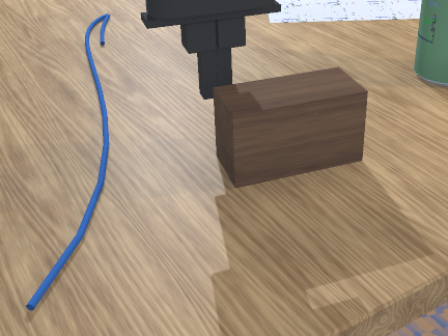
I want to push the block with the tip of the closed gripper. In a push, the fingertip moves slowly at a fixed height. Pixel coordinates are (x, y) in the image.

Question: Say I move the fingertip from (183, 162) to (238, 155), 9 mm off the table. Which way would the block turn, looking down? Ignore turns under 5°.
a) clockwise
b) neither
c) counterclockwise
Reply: b
